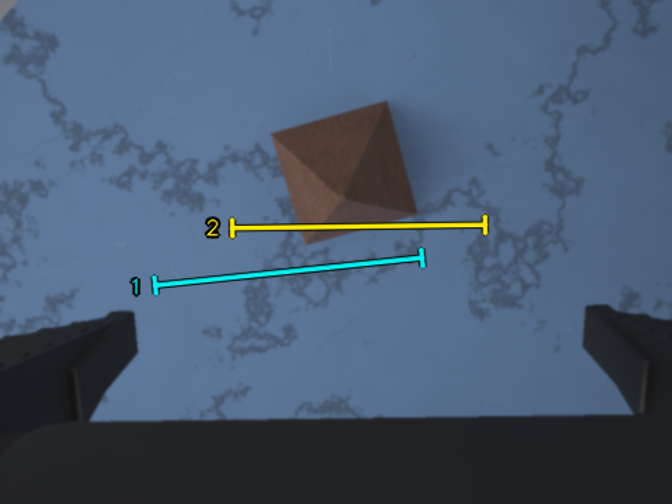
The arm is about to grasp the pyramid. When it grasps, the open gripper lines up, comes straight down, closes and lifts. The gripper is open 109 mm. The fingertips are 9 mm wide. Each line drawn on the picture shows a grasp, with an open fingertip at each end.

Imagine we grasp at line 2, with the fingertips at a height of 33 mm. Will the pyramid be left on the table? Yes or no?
Yes
